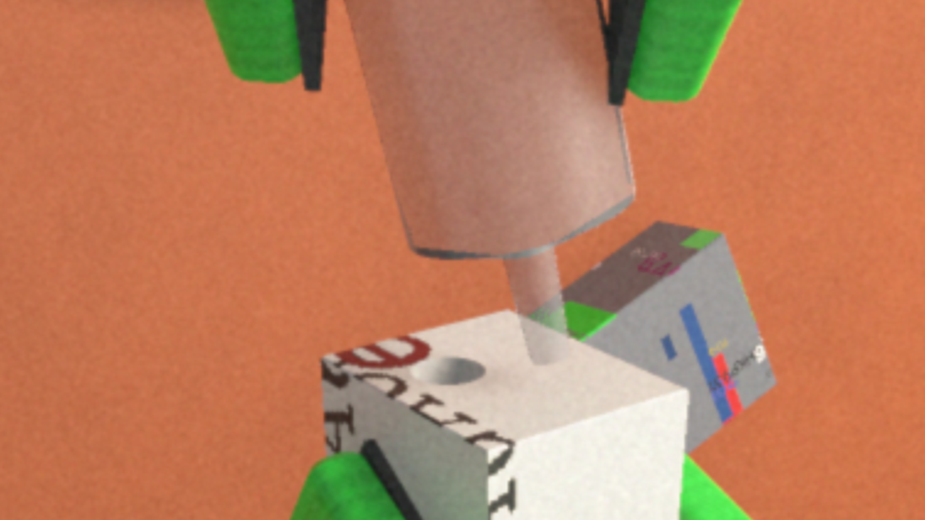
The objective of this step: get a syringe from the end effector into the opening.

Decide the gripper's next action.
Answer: Tilt the syringe's back end 13° right, pivoting on its tip. Move the syringe 9.7 mm left and 3.7 mm away from the camera. Then slide it straight in.
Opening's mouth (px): [448, 370]
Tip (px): [550, 356]
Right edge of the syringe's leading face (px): [570, 352]
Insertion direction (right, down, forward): [0.00, 0.86, 0.51]
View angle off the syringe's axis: 69°
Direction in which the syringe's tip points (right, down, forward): [0.23, 0.84, 0.49]
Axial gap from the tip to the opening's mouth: 2.9 mm
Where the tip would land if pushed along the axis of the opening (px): [549, 385]
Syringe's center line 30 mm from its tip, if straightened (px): [560, 11]
